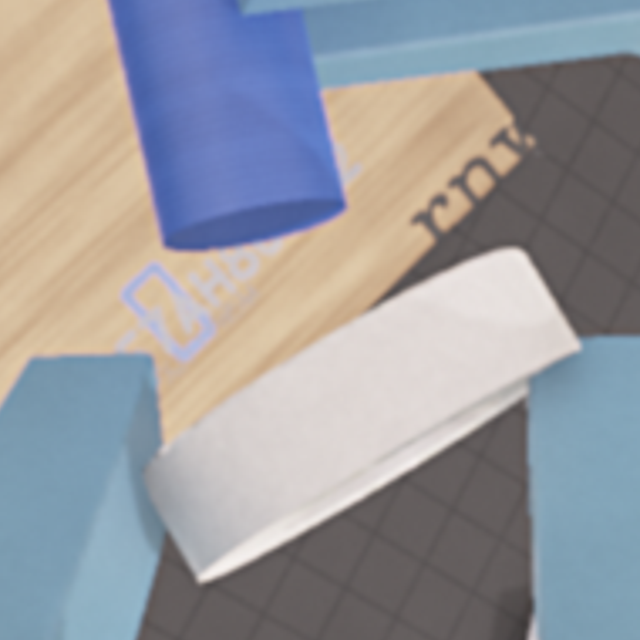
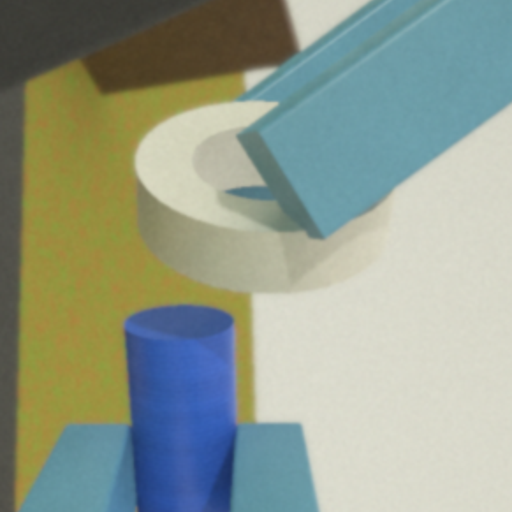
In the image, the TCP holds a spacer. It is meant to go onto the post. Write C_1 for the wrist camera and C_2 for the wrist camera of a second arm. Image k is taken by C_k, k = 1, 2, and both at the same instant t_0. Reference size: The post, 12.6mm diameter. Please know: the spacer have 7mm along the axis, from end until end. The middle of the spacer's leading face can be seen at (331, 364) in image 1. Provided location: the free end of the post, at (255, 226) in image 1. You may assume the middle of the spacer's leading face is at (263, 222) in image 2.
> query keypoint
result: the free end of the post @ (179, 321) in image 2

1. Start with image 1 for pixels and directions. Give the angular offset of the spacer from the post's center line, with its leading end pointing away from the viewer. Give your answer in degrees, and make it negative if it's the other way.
0

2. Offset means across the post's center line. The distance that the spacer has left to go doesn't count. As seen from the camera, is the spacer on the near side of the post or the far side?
near

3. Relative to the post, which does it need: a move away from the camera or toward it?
away

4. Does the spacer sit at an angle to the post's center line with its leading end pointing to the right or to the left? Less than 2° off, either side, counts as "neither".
Left
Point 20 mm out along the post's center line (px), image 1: (322, 518)
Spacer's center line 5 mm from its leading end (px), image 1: (373, 432)
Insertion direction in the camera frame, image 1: [-0.23, -0.97, 0.08]
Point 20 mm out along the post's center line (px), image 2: (170, 141)
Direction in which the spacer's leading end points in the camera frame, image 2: [-0.04, 0.71, 0.70]
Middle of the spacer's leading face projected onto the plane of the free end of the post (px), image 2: (264, 322)
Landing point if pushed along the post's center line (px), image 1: (291, 188)

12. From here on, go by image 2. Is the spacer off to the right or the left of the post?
It's off to the right.

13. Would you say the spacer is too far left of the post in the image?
No

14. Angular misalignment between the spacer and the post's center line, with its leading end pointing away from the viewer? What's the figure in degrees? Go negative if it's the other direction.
18

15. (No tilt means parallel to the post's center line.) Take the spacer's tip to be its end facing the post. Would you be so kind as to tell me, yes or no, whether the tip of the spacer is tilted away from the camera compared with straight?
Yes
